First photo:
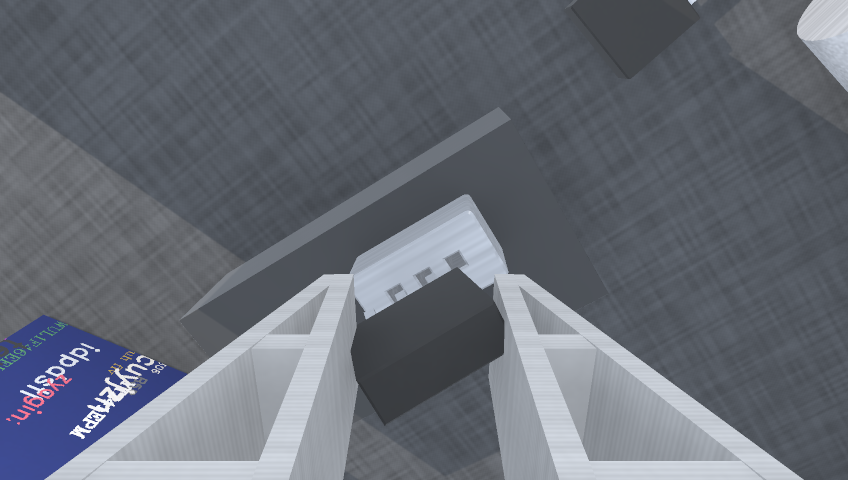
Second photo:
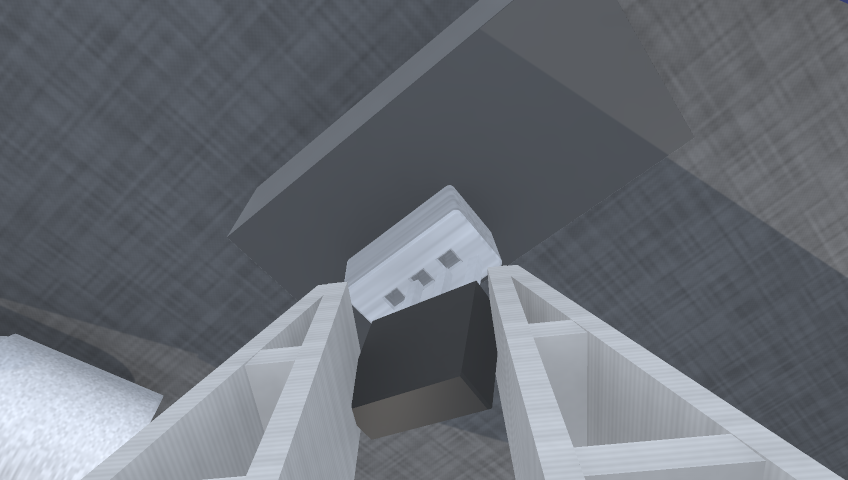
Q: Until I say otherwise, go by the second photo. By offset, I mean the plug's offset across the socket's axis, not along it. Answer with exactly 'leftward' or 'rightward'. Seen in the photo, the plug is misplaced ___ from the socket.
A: rightward
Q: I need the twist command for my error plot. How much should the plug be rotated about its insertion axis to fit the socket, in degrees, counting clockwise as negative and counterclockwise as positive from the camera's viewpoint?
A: 4.7°
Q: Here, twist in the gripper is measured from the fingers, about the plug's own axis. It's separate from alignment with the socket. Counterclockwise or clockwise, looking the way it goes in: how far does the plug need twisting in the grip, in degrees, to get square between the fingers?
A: clockwise, 27.8 degrees
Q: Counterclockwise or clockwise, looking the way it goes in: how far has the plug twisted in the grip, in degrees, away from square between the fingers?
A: counterclockwise, 27.8 degrees
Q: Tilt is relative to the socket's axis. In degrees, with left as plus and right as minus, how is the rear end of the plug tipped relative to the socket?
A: +14.6°
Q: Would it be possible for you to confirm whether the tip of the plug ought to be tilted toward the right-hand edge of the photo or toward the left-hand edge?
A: It ought to be tilted toward the left-hand edge.
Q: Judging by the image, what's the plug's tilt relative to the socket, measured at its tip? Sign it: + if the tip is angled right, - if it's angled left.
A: 14.6°
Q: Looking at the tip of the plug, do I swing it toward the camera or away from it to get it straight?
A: Away
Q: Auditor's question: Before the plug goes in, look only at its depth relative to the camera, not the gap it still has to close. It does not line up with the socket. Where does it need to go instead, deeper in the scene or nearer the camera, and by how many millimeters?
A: Deeper in the scene, 1.9 mm
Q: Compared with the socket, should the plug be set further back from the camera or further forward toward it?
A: Further back
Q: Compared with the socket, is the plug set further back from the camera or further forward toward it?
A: Further forward
